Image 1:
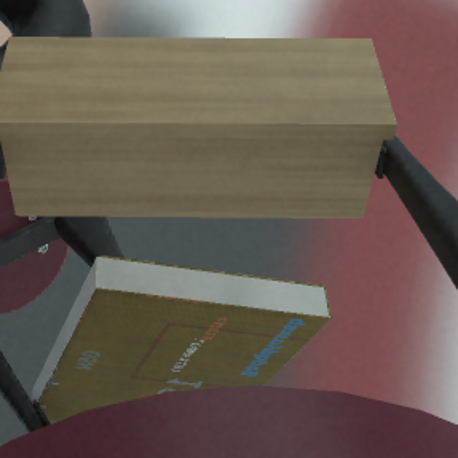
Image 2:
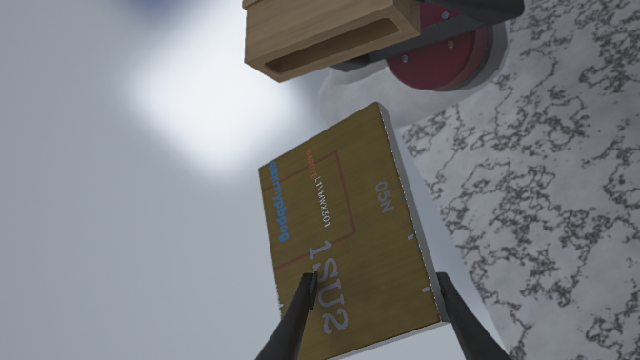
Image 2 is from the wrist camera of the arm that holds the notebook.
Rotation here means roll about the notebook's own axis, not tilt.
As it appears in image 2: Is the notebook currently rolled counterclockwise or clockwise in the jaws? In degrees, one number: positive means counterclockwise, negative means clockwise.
+32
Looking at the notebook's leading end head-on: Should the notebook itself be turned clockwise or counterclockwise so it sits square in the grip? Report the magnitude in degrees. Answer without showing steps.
32° counterclockwise
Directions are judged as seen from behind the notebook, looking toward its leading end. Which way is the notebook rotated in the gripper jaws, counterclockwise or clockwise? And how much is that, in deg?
32° counterclockwise
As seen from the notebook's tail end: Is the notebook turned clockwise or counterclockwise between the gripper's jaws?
Counterclockwise
